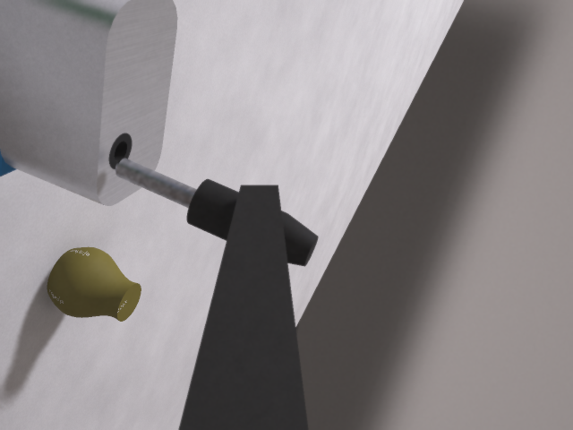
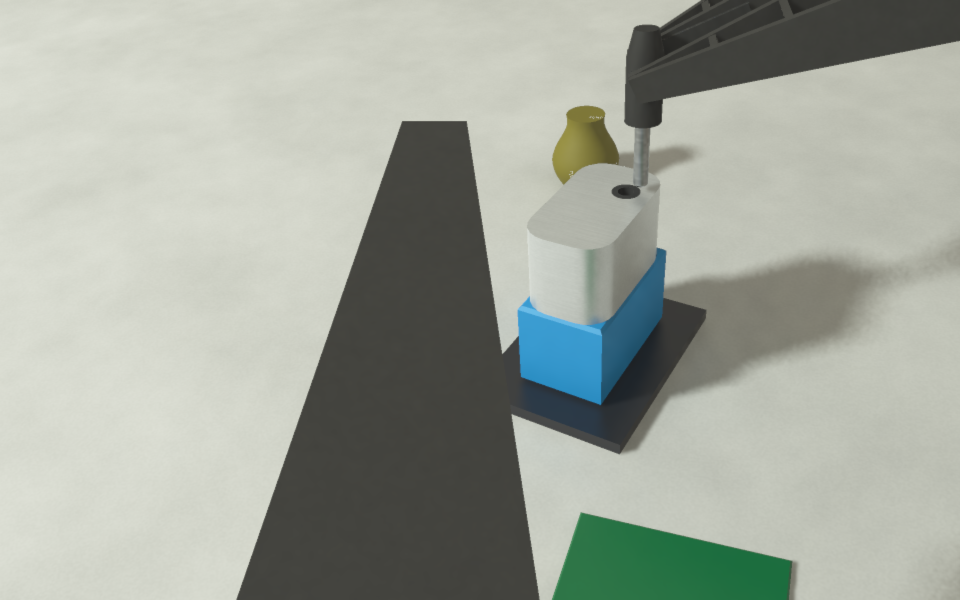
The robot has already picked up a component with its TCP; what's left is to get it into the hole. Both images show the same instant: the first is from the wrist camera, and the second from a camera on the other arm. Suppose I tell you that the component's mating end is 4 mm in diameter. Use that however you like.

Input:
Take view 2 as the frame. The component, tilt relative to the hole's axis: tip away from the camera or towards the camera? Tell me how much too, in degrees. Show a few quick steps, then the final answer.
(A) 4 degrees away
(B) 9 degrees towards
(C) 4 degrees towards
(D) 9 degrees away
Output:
Tip at [640, 184]
30 mm back along its center line: [644, 75]
If it were straight, that would be at [645, 78]
The difference has a component of 3.3 px away from the camera
At about 1.63 px/mm, that's 3.3 / 1.63 = 2.0 mm
Its tail end leans asin(2.0 / 30) = 4° that way, so its tip points towards the camera
=> C
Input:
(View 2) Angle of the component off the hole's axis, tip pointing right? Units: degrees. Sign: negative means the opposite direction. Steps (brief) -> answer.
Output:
Tip at [640, 184]
30 mm back along its center line: [644, 75]
If it were straight, that would be at [645, 78]
The difference has a component of 0.4 px left
At about 4.09 px/mm, that's 0.4 / 4.09 = 0.1 mm
Its tail end leans asin(0.1 / 30) = 0° that way
=> 0
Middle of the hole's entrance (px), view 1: [120, 151]
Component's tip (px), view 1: [119, 166]
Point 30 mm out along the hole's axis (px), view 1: [253, 202]
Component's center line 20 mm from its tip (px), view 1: [208, 205]
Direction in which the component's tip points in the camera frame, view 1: [-0.90, -0.39, 0.17]
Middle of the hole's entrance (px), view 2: [625, 191]
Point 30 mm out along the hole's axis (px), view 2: [629, 87]
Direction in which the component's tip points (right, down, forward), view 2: [0.06, 0.84, 0.54]
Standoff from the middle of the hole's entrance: 2.2 mm
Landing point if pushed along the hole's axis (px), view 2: [640, 192]
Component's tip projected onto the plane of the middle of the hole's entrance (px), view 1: [109, 162]
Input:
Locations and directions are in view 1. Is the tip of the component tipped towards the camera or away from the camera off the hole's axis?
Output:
Towards
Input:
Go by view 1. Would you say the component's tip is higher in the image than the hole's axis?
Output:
No
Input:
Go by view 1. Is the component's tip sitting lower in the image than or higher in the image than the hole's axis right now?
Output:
Lower
